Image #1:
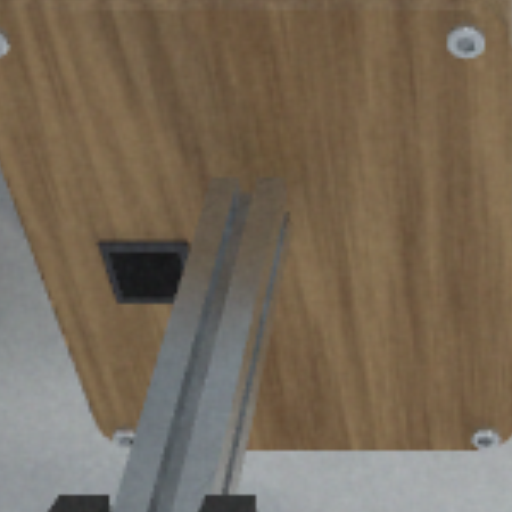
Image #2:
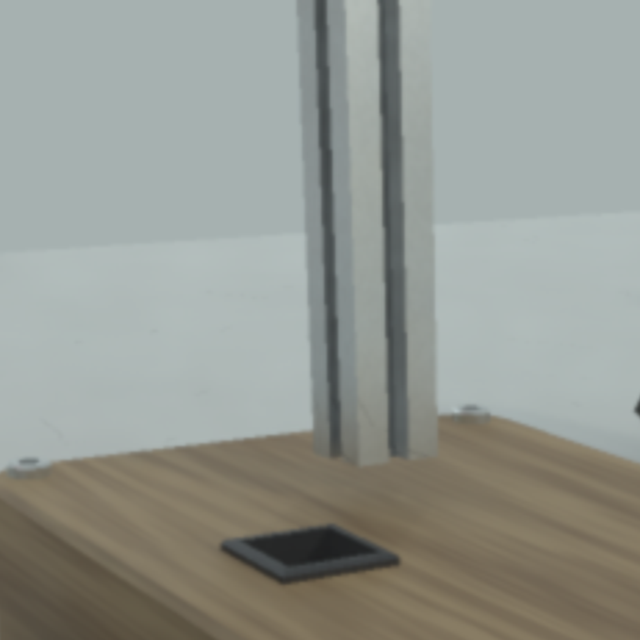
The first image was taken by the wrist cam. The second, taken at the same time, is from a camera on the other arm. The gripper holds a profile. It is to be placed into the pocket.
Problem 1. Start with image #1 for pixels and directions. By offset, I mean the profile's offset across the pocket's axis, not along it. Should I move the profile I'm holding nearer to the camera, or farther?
I should move it farther.

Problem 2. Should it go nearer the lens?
No

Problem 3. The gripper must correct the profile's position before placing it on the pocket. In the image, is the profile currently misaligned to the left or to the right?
To the right

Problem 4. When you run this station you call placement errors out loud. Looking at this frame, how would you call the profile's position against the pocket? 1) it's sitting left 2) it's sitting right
2

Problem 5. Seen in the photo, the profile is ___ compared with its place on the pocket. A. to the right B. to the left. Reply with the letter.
A

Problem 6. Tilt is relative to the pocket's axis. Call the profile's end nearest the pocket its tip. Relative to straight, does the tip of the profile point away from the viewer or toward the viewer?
away

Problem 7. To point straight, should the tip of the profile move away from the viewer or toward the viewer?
toward

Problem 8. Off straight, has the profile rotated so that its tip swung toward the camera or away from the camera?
Away from the camera
